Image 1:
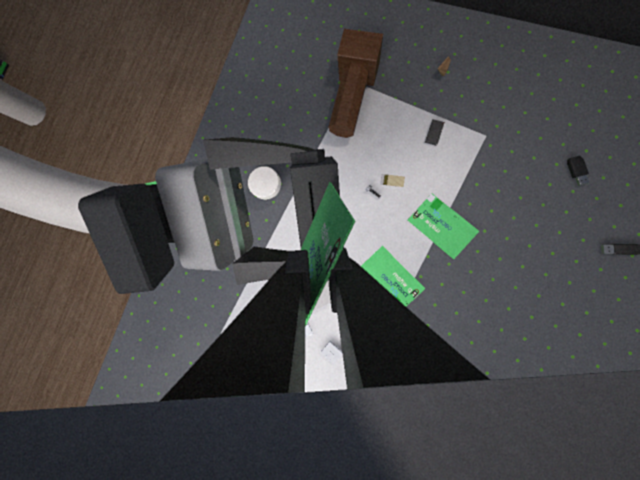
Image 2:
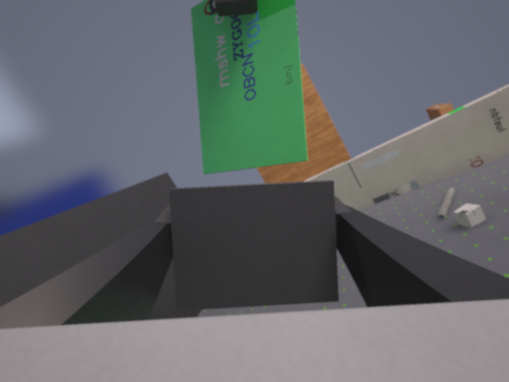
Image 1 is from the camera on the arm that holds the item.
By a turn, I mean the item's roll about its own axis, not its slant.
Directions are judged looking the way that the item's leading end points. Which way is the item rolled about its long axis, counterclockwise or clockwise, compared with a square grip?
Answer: Clockwise
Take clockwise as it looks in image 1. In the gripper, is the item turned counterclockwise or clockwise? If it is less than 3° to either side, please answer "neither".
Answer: Clockwise
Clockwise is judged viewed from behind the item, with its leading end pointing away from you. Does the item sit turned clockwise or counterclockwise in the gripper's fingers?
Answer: Clockwise
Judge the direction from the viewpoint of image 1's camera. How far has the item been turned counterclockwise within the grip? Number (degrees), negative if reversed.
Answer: -26
